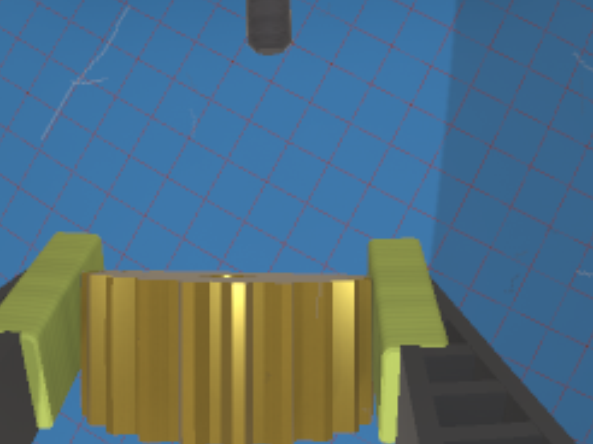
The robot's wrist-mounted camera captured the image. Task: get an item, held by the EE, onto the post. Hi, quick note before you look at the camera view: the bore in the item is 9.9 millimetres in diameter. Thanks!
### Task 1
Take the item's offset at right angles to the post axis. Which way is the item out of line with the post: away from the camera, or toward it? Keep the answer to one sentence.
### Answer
It is out of line toward the camera.
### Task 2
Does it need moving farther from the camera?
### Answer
Yes.
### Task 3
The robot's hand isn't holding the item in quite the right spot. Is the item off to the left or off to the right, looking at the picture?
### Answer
It's off to the left.
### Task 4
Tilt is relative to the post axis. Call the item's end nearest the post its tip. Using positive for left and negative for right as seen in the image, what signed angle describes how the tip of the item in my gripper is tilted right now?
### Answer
-3°
